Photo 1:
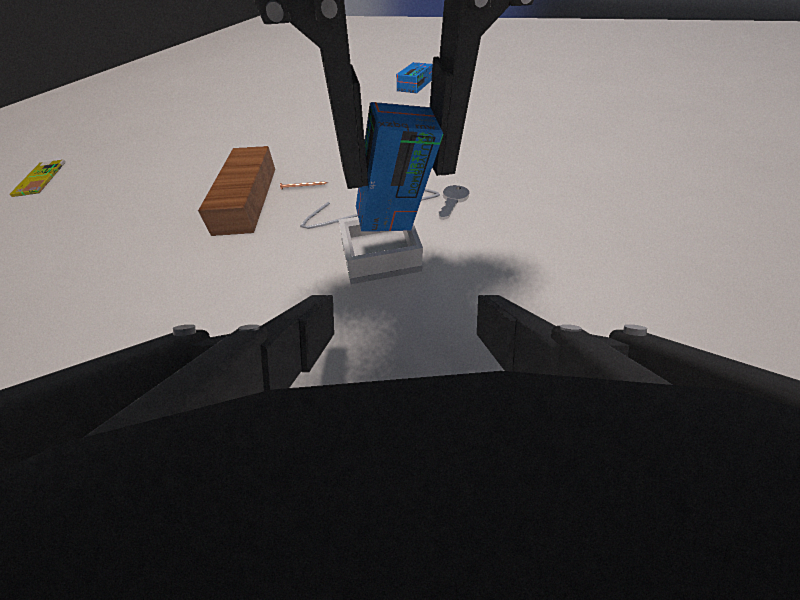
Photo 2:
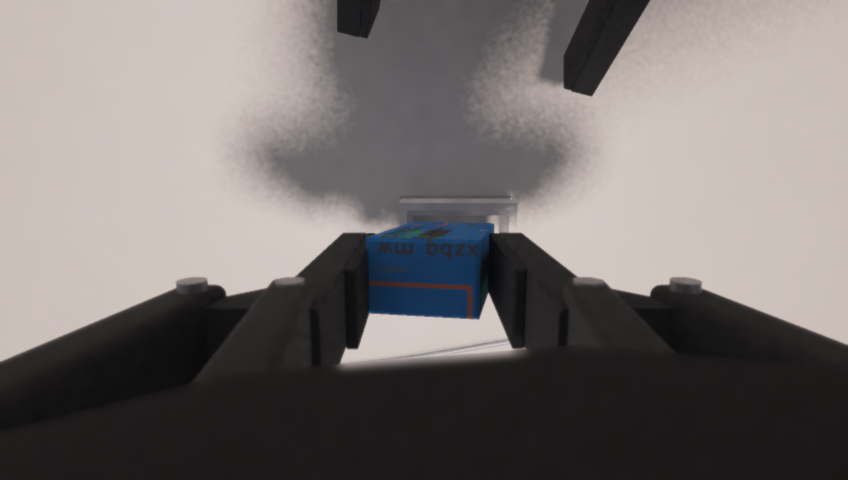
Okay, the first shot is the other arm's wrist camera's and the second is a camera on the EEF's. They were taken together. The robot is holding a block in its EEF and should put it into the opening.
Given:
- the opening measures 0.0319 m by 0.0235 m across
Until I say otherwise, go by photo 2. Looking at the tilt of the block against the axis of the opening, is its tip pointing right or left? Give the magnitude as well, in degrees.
Right, 11°
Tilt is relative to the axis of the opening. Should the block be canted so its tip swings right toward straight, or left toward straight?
Left
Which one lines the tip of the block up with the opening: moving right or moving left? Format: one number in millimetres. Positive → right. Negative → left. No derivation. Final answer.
2.0
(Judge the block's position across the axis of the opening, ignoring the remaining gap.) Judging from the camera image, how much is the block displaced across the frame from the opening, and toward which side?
2.0 mm toward the left
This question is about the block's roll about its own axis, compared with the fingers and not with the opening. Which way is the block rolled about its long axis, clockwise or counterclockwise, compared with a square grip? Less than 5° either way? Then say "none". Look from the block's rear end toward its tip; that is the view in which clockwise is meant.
none
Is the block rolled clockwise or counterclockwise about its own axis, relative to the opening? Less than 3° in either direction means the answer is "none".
none
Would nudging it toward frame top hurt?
Yes
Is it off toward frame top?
Yes
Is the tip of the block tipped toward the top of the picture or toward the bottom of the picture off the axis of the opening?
Down
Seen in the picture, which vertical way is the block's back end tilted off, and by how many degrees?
Up, 5°
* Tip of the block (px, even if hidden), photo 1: (383, 219)
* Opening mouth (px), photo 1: (379, 233)
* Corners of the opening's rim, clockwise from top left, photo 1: (347, 223), (402, 215), (412, 243), (354, 253)
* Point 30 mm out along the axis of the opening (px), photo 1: (376, 187)
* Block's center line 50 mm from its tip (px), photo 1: (403, 130)
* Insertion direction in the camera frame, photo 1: [0.00, 0.58, 0.81]
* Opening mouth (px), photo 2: (457, 249)
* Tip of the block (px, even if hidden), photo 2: (454, 249)
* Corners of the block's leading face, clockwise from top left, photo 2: (417, 224), (492, 225), (491, 275), (417, 272)
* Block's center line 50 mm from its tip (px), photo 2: (426, 274)
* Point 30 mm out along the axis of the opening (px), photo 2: (464, 269)
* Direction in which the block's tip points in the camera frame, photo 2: [0.19, -0.10, 0.98]
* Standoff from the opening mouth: 11.4 mm
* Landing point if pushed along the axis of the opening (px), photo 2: (452, 242)
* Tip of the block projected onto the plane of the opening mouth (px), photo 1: (383, 235)
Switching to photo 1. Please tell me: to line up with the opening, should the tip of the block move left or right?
Left
